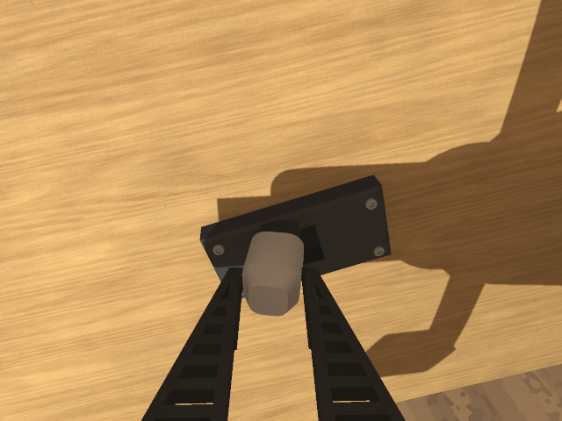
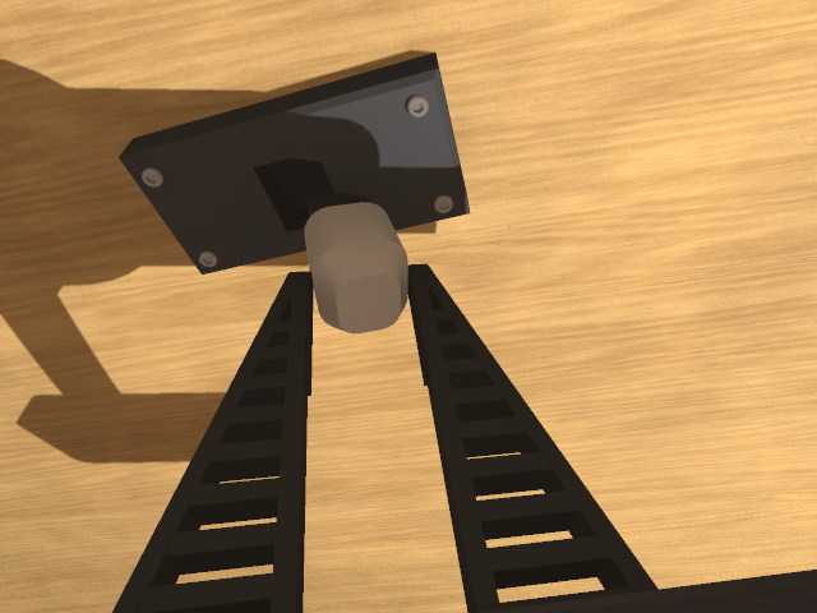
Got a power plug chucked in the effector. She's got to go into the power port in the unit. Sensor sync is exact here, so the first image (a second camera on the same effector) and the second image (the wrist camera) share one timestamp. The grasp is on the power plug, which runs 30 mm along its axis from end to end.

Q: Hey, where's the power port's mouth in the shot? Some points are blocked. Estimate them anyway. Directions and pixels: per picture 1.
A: [302, 247]
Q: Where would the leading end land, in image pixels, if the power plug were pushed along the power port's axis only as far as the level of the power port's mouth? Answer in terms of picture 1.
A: [279, 234]
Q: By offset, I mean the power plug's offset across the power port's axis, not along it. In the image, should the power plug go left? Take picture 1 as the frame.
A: No
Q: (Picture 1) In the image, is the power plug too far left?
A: Yes
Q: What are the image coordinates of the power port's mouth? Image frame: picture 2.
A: [300, 194]
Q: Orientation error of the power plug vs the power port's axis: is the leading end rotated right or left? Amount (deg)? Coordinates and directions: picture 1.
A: 15° right
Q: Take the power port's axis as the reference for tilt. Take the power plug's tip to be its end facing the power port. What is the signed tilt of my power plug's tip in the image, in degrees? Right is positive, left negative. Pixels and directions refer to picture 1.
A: 15°
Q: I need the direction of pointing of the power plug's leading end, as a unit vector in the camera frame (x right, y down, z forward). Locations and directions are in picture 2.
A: [-0.27, -0.61, 0.75]
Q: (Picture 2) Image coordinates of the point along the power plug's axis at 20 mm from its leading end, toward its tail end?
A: [358, 274]
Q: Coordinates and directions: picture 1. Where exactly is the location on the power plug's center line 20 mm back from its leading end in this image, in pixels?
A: [272, 276]
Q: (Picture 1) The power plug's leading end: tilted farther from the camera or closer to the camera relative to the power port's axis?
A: Closer
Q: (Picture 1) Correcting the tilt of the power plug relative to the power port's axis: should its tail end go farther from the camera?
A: No
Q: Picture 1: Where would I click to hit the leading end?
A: [280, 238]
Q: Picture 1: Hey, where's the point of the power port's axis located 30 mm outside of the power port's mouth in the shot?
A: [318, 303]
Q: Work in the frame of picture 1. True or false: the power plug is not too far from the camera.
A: True
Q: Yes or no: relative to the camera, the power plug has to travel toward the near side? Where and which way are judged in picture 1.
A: No
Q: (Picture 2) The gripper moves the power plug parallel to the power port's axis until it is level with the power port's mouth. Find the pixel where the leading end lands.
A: [342, 220]
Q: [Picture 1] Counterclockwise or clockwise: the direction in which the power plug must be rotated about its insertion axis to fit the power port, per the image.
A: counterclockwise
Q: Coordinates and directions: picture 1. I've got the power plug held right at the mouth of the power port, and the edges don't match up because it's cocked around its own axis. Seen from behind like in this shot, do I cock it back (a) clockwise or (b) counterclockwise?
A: b
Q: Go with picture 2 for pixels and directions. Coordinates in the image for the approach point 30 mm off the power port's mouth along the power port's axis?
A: [279, 280]
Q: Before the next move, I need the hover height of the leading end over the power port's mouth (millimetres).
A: 2.4
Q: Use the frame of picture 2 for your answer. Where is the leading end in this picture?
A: [342, 226]
